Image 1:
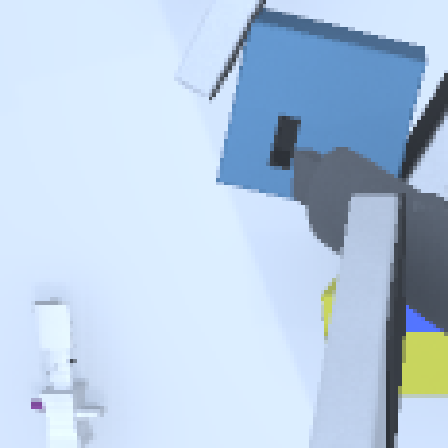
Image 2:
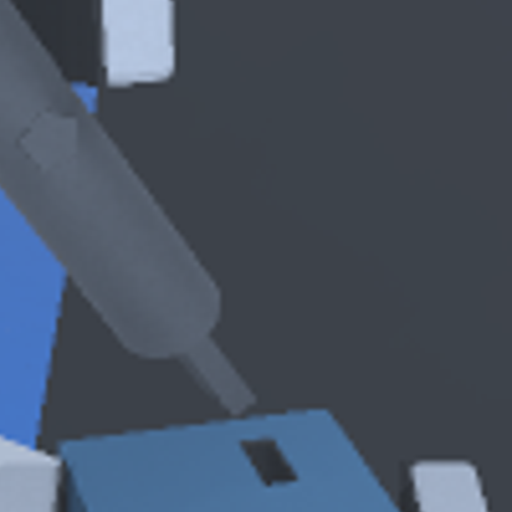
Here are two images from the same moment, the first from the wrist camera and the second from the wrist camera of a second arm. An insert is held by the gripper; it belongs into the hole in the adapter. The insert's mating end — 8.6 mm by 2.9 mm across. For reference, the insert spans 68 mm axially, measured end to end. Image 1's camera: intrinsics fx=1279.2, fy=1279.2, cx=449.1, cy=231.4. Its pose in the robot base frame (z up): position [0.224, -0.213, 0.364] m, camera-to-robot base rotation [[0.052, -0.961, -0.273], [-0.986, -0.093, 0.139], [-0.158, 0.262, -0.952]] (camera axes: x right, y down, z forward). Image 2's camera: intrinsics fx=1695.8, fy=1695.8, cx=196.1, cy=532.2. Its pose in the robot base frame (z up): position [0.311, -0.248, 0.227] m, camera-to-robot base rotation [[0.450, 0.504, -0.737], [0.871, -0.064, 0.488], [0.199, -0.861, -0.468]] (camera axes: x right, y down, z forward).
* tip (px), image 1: (300, 171)
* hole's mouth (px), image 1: (284, 142)
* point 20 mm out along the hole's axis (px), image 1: (274, 170)
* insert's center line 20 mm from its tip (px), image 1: (360, 212)
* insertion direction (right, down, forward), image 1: [-0.04, -0.29, 0.96]
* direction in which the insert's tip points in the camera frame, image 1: [-0.57, -0.36, 0.74]
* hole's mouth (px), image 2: (268, 460)
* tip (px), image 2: (229, 394)
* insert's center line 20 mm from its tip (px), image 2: (126, 258)
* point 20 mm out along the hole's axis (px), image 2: (275, 290)
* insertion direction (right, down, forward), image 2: [-0.01, 0.84, 0.54]
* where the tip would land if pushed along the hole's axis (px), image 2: (227, 453)
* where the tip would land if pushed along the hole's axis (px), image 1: (302, 161)
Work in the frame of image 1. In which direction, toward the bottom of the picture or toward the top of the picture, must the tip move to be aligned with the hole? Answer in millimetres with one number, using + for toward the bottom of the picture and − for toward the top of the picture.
-3
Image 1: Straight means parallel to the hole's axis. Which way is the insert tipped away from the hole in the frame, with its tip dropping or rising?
rising
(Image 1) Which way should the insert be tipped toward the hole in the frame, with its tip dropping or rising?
dropping
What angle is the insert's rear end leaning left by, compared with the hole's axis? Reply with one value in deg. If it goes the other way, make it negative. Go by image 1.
-32
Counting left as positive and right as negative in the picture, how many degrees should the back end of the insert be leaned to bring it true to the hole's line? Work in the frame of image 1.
32°
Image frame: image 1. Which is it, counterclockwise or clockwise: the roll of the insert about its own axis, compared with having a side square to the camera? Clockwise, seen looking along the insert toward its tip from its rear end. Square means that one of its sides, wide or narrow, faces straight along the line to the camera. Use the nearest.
counterclockwise
